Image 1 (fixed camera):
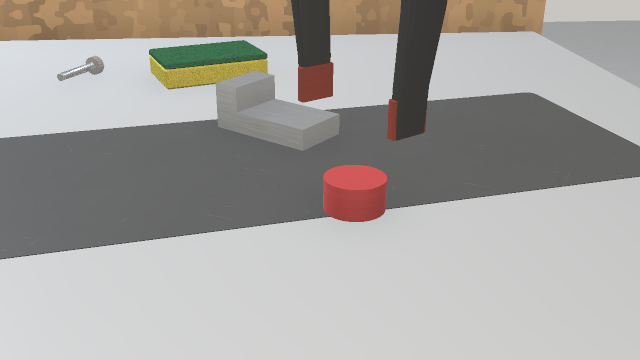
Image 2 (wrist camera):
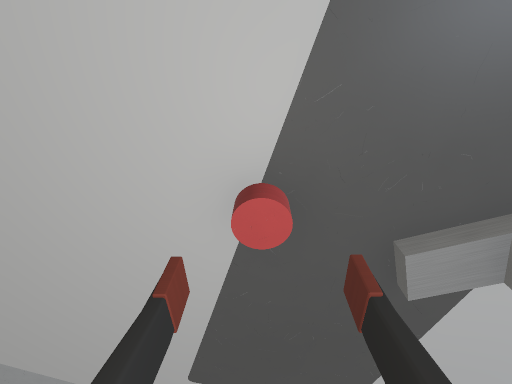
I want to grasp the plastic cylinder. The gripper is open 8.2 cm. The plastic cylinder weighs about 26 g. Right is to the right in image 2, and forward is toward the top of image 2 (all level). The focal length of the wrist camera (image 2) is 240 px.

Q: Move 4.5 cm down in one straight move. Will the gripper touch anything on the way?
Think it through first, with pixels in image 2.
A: Path of the gripper's tip: (265, 274) to (264, 224)
Height above the table: 6.3 cm to 1.8 cm
Nothing is in the way.
Answer: No.
